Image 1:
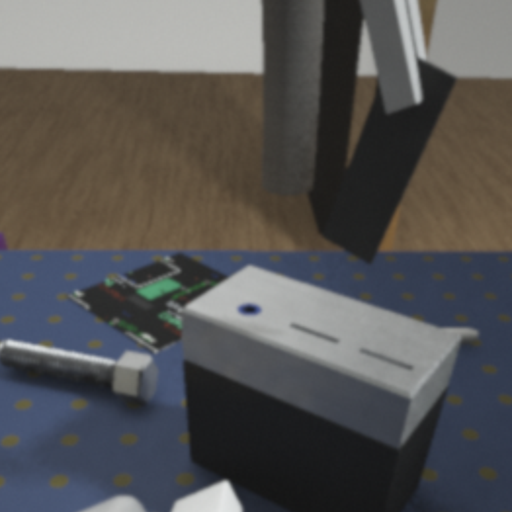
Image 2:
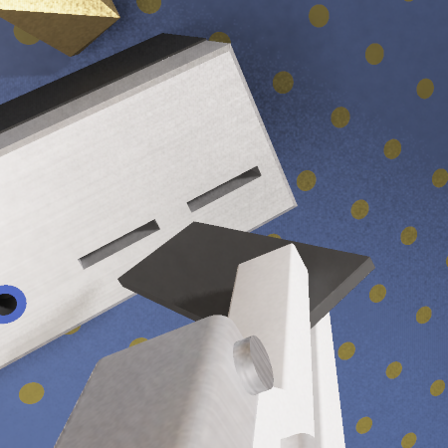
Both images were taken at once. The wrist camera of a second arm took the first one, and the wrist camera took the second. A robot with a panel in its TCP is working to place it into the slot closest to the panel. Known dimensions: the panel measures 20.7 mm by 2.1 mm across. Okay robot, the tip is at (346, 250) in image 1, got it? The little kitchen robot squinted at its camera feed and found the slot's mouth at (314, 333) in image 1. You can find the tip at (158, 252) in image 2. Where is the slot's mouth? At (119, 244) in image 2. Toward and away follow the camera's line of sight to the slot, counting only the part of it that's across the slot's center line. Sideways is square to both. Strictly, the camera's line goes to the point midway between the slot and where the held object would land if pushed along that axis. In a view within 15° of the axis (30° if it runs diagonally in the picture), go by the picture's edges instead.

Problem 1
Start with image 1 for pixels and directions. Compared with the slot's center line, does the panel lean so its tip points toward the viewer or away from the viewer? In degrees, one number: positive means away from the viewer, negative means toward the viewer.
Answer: 3
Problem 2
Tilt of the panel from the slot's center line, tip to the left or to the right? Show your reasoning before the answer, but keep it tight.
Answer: Tip at (346, 250)
50 mm back along its center line: (410, 98)
If it were straight, that would be at (367, 86)
The difference has a component of 43.5 px to the right
At about 3.37 px/mm, that's 43.5 / 3.37 = 12.9 mm
Its tail end leans asin(12.9 / 50) = 15° that way, so its tip points to the left
So: Left
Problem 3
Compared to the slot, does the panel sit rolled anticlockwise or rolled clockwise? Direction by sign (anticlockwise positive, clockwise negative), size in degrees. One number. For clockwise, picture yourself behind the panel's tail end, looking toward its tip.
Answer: 4
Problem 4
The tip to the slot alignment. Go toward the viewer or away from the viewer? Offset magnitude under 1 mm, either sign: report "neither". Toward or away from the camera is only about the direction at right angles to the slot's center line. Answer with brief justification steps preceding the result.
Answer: Image 1: tip at (346, 250), slot at (314, 333)
Image 2: tip at (158, 252), slot at (119, 244)
Let g be the gap along the axis, d the offset away from image 1's camera, and s the offset to the right in image 1
s ≈ 8.6 mm
In image 1 it looks 29.7 mm out along the axis: 0.86 g + 0.51 d - 0.01 s = 29.7
In image 2 it looks 5.4 mm out along the axis: 0.34 g - 0.83 d - 0.43 s = 5.4
Solving: g = 33.1 mm, d = 2.6 mm
So: Toward
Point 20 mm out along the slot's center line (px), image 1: (318, 285)
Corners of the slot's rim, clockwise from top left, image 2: (77, 259), (155, 218), (160, 229), (83, 269)
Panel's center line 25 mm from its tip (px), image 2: (212, 270)
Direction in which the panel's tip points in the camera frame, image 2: [-0.57, -0.03, 0.82]
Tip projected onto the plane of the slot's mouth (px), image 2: (132, 212)
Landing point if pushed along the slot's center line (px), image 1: (336, 331)
